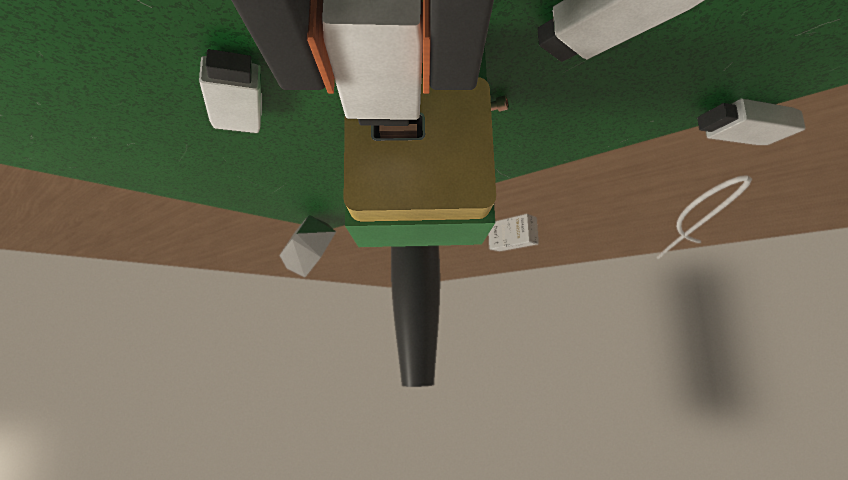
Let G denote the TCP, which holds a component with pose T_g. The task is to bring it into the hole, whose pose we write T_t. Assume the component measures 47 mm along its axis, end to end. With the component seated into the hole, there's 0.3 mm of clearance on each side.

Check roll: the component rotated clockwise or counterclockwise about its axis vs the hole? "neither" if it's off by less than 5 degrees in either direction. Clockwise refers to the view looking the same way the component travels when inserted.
neither
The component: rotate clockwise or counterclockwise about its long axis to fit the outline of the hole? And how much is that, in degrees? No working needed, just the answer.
counterclockwise, 1 degree
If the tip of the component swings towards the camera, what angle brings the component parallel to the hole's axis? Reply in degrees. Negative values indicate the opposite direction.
0
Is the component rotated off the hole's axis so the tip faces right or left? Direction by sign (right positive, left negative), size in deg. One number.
-1
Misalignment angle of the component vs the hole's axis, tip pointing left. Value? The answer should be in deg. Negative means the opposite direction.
1
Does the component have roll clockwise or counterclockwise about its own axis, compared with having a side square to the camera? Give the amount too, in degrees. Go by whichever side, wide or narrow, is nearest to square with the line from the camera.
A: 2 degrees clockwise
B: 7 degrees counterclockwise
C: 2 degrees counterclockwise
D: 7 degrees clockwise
D
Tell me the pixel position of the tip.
(384, 114)
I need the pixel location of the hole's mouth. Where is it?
(398, 126)
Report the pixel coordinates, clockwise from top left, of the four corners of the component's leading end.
(359, 103), (409, 103), (409, 126), (358, 125)
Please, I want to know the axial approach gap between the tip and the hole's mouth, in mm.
7.7 mm
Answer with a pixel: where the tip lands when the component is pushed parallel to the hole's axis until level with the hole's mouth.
(386, 126)
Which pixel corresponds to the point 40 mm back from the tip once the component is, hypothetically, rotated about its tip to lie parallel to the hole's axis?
(370, 24)
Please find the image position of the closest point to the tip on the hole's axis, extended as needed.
(396, 114)
